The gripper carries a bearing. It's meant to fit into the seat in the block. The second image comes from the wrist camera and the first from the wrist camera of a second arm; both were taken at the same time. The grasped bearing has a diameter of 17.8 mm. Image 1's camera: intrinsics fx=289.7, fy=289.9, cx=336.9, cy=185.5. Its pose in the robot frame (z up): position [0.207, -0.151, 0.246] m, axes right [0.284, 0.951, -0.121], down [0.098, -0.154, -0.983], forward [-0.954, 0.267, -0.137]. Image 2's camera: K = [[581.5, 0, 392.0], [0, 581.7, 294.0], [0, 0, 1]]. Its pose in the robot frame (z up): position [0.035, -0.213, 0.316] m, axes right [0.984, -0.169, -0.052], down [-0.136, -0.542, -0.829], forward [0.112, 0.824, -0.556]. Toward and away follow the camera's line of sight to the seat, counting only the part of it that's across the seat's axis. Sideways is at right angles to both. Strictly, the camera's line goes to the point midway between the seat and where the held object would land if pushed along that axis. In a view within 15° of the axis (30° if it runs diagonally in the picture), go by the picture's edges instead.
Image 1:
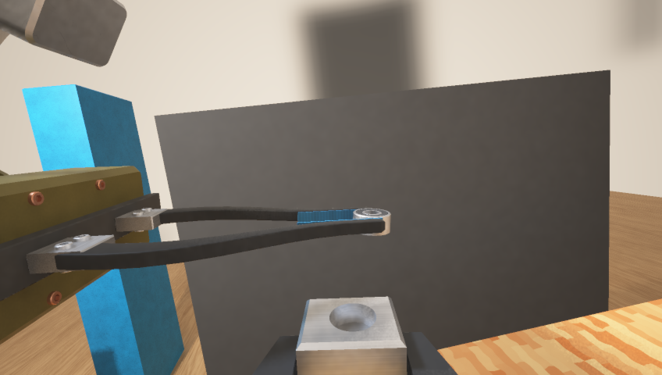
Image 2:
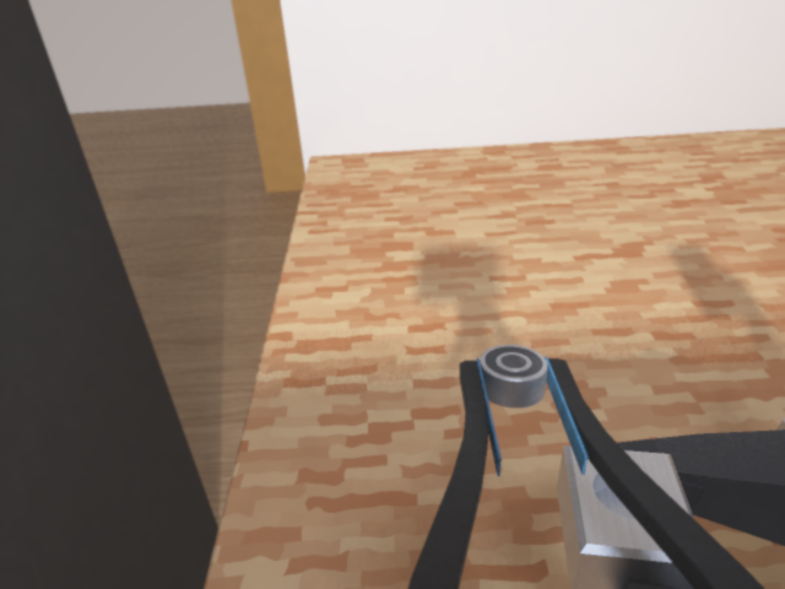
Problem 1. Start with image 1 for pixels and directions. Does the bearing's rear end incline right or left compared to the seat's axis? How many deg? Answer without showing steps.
4° right

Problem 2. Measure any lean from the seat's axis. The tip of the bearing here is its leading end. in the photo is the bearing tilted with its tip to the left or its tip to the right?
left

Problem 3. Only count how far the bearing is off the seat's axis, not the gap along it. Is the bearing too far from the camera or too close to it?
Too far from the camera, by 32.8 mm.

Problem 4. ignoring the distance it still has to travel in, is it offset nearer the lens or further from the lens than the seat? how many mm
further from the lens, 32.8 mm

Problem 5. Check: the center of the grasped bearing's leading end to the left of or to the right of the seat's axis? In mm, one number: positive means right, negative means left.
9.1

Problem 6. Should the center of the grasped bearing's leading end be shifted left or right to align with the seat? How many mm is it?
9.1 mm left
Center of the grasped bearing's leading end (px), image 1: x=371, y=229
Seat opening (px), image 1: x=352, y=316
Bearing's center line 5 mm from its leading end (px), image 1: x=371, y=219
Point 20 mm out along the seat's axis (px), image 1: x=350, y=267
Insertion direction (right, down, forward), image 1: [0.05, 0.99, 0.15]
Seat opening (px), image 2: x=627, y=491
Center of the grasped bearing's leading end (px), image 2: x=511, y=388
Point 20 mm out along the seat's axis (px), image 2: x=641, y=436
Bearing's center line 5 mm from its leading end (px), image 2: x=512, y=372
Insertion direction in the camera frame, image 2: [0.03, 0.87, 0.49]
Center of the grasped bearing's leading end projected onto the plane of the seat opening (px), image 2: x=505, y=452
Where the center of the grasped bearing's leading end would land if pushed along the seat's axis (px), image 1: x=372, y=276
